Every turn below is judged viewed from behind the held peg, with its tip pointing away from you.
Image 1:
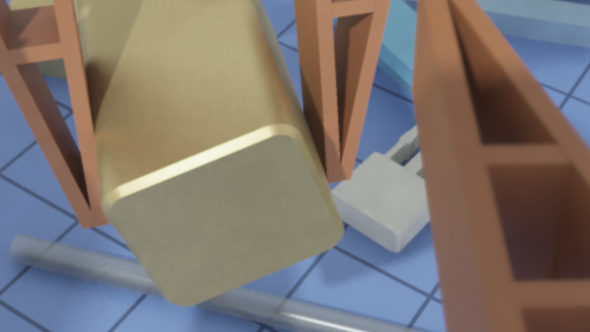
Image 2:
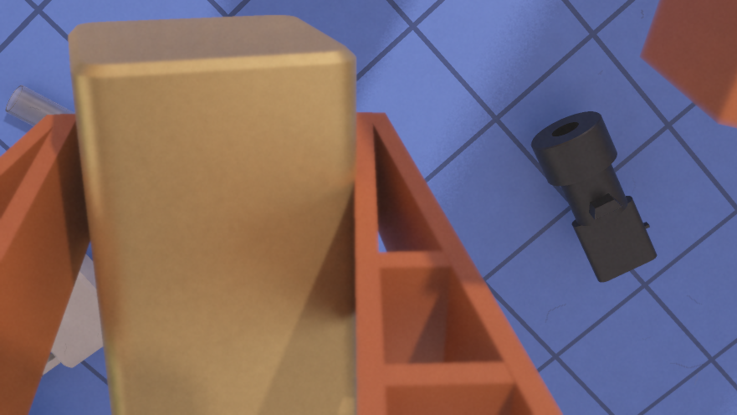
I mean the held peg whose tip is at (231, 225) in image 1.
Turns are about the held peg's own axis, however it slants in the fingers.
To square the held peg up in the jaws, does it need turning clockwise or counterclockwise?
counterclockwise
